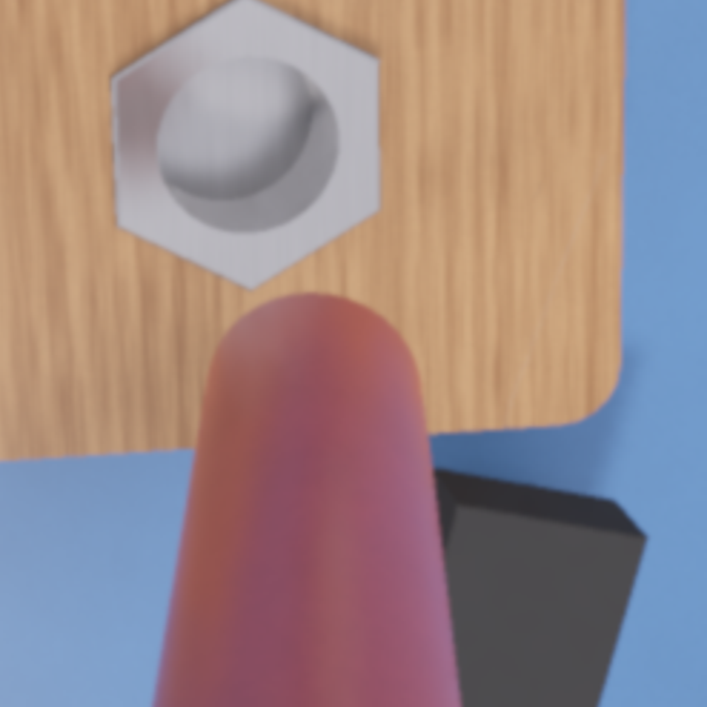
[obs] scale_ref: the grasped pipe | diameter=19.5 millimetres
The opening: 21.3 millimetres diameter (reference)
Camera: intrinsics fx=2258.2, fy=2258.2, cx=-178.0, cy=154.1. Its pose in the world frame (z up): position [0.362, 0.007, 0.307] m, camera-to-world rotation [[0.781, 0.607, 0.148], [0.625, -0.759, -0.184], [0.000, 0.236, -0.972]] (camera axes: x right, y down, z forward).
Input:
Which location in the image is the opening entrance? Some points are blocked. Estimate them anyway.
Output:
(248, 145)
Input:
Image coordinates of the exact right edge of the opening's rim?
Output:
(339, 145)
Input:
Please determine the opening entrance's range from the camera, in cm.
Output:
26.8 cm
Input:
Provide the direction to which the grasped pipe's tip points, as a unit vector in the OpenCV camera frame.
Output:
[0.21, -0.22, 0.95]
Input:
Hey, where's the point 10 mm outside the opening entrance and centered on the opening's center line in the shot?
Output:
(264, 166)
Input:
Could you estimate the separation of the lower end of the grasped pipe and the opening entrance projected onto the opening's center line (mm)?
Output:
58.8
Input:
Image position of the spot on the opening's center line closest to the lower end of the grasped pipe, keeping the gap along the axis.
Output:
(366, 296)
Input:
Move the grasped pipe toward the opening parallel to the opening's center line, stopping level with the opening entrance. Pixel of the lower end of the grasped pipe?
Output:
(207, 224)
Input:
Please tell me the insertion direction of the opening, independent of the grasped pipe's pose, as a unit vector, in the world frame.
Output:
[0.00, 0.00, -1.00]
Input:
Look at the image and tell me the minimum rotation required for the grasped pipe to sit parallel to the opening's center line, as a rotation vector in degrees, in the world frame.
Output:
[-7, 10, 0]
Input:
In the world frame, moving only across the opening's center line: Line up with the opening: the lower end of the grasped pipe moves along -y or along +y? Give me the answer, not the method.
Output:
+y
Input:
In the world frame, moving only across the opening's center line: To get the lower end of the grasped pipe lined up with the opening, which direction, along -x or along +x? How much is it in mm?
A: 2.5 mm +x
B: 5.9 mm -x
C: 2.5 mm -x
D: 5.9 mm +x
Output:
C
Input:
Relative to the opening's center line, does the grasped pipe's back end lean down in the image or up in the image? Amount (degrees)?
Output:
1° up
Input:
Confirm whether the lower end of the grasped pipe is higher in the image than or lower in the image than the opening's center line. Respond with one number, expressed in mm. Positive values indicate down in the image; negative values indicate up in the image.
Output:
9.4
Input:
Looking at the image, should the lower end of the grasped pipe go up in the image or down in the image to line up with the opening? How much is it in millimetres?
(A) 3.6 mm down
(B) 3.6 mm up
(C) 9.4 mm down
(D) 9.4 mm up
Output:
D
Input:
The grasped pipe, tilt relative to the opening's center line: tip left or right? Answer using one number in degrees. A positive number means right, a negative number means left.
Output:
12
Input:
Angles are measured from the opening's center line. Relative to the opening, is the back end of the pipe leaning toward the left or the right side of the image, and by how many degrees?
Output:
Toward the left side, 12 degrees
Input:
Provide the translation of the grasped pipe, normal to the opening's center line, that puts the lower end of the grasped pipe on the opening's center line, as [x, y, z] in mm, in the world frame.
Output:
[-2.5, 10.1, 0.0]
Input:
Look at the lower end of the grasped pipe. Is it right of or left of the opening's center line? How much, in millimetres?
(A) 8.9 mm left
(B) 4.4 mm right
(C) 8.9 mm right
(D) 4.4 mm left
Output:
D
